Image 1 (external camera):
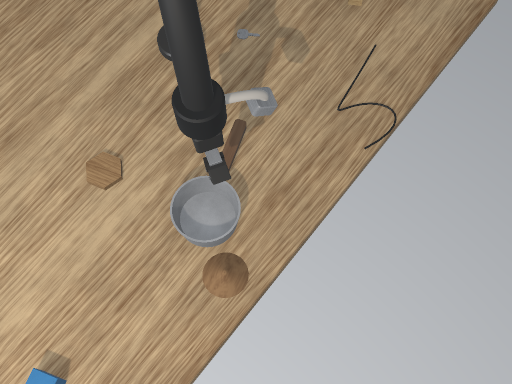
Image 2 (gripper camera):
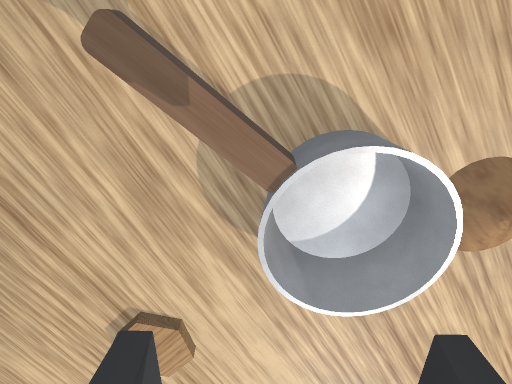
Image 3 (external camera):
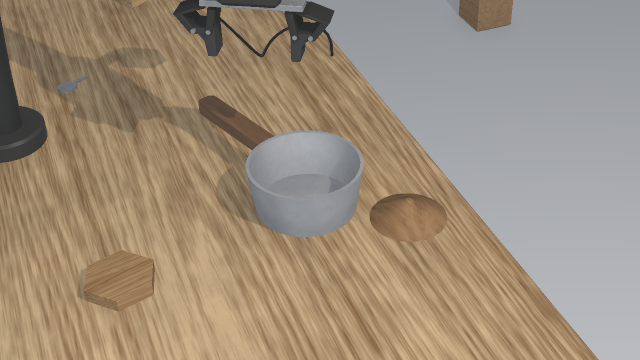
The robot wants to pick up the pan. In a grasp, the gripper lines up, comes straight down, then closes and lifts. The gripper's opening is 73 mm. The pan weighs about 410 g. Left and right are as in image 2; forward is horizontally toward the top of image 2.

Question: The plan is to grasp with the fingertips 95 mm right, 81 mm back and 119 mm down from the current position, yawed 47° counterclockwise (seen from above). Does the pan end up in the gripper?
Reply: No.
